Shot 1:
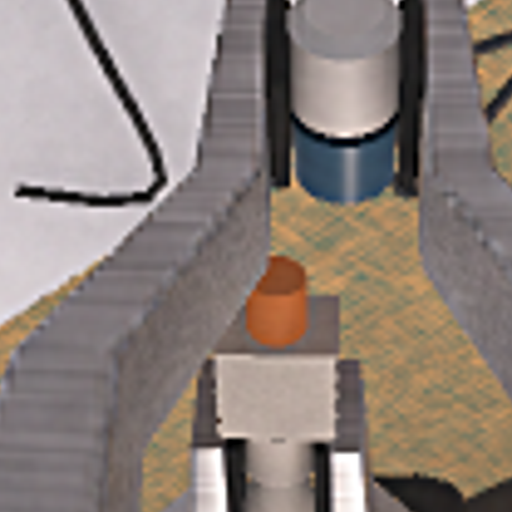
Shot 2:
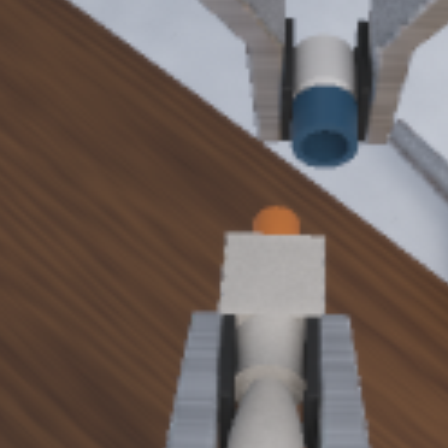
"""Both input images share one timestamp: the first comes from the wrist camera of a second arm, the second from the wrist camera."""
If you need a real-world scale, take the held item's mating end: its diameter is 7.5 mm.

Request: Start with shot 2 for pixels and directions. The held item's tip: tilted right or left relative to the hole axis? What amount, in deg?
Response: 1° right

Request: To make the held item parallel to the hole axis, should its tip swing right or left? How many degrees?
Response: 1° left

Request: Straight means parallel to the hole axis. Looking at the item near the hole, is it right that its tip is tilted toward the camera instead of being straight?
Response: No

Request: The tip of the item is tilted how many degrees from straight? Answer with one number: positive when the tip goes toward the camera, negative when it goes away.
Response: -11°

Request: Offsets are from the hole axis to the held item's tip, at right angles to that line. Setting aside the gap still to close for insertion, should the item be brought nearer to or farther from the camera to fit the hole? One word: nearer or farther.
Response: farther

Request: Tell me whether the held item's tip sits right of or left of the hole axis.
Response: left

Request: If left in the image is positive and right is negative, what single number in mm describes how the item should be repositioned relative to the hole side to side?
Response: -8.1 mm
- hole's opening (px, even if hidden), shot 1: (344, 164)
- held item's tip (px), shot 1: (276, 275)
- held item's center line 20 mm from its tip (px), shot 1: (278, 387)
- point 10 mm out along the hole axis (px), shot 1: (344, 219)
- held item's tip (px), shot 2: (276, 223)
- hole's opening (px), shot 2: (325, 146)
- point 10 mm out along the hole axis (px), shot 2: (325, 191)
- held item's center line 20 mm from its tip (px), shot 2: (272, 314)
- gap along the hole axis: 18.4 mm
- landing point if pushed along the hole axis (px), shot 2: (278, 137)
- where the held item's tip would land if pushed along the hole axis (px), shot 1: (270, 178)
